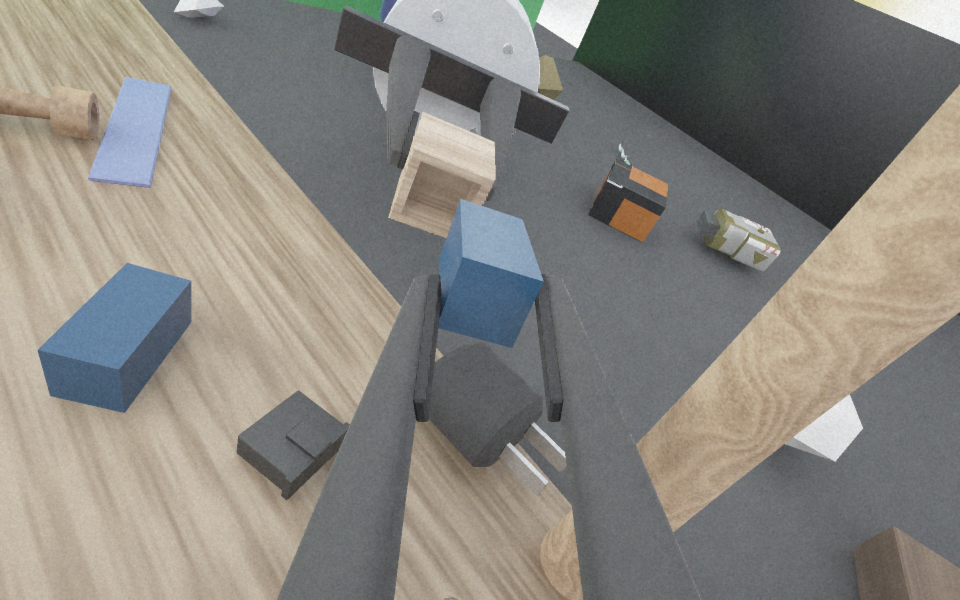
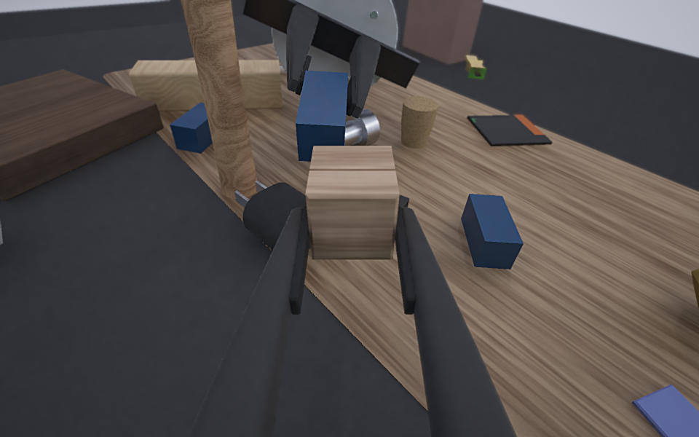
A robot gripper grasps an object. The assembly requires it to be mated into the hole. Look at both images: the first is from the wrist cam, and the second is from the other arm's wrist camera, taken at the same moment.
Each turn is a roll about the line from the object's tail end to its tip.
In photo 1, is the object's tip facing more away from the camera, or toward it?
Away

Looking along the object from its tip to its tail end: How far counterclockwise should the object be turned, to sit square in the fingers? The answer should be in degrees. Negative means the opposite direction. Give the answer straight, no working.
-20
